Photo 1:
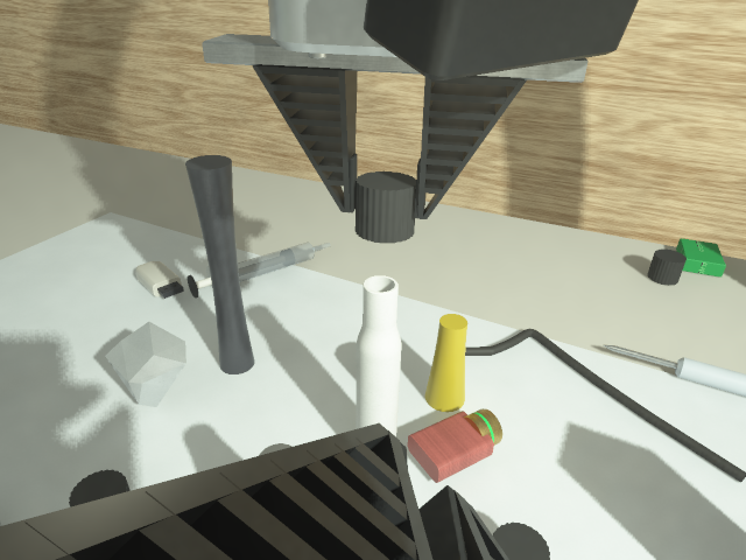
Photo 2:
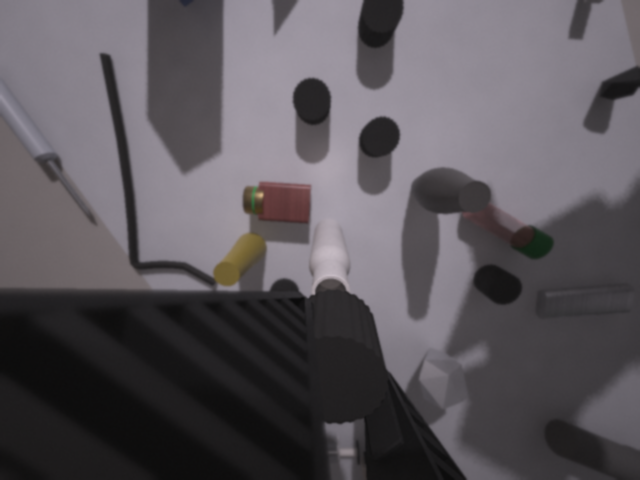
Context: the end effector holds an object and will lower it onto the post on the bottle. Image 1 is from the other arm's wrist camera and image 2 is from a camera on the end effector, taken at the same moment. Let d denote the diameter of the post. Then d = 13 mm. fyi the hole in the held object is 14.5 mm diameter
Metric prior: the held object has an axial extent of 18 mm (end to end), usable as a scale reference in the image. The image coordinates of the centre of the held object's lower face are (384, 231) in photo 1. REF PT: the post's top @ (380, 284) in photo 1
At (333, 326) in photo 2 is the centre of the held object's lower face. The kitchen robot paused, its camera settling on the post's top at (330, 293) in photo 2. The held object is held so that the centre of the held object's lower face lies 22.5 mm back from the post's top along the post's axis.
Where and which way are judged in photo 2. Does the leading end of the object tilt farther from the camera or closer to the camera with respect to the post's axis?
closer
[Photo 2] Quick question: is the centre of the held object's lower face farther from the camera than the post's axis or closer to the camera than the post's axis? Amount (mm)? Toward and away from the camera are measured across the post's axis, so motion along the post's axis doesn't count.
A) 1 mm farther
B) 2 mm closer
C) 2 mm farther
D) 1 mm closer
B
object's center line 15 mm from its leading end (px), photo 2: (333, 370)
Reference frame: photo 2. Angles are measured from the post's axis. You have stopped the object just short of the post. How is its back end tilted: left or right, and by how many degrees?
Left, 2°
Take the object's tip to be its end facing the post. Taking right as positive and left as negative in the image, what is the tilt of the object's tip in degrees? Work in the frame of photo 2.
2°
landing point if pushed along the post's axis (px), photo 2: (331, 288)
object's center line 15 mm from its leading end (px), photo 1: (386, 189)
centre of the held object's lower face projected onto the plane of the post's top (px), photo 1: (382, 286)
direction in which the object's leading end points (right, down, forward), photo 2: [0.05, -0.28, 0.96]
